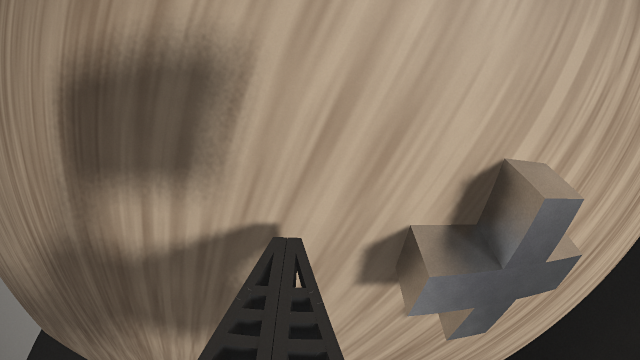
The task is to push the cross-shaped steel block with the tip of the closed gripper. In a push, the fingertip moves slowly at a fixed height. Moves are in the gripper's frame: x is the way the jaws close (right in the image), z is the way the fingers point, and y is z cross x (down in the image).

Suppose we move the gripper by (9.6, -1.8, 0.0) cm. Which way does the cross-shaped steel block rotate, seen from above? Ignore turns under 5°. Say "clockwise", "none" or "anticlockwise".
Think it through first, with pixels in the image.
The push goes from (287, 246) to (550, 199).
In the image, it goes mostly right.
The center of mass is at (498, 264).
The push's line passes above the center of mass.
Pushing right, above the center of mass, turns it clockwise.
Answer: clockwise

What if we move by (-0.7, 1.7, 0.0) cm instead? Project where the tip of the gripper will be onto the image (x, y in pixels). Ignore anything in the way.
(272, 277)
